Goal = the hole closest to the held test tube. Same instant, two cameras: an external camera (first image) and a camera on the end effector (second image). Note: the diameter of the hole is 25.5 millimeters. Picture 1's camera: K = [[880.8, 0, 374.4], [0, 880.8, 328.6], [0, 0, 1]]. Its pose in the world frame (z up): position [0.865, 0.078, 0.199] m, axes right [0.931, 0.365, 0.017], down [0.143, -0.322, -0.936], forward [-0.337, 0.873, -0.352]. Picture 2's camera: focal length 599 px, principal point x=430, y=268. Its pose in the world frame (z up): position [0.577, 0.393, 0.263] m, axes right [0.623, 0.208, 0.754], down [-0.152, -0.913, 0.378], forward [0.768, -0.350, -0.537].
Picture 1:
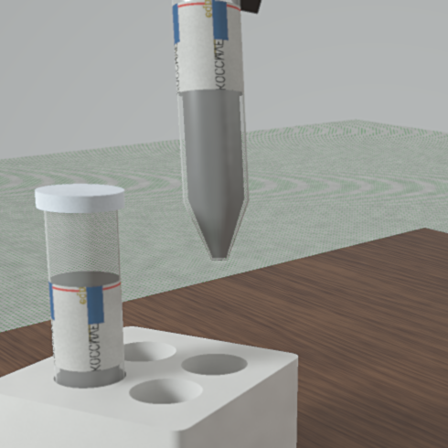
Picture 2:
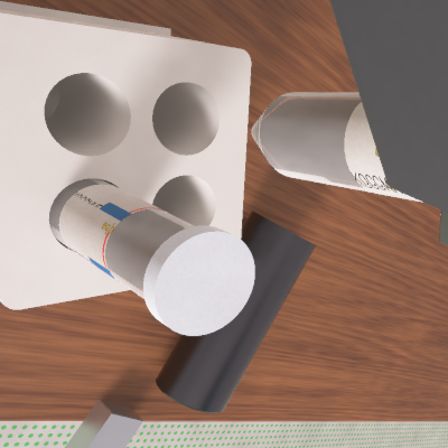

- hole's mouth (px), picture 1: x=214, y=364
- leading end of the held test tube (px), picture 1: x=219, y=260
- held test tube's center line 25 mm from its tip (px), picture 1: x=216, y=193
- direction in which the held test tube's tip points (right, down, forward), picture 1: [0.03, 0.99, 0.13]
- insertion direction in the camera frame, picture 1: [-0.04, 0.96, 0.29]
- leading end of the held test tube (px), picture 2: x=260, y=132
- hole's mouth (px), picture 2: x=187, y=119
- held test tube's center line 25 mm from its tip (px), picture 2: x=303, y=136
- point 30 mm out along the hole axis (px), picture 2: x=237, y=135
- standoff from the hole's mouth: 41 mm
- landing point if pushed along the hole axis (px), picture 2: x=190, y=110
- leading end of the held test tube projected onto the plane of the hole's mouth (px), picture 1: x=220, y=362
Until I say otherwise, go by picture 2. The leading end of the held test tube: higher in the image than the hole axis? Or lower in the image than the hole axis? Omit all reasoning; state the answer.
higher
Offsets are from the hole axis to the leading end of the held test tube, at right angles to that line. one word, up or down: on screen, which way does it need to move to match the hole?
down
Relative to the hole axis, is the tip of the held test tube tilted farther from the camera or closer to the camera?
farther
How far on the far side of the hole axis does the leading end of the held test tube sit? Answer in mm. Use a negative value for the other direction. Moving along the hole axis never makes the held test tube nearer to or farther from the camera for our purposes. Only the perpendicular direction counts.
0
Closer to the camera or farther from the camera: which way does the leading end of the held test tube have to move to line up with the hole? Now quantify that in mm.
0 mm
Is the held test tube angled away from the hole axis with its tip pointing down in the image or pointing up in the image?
down
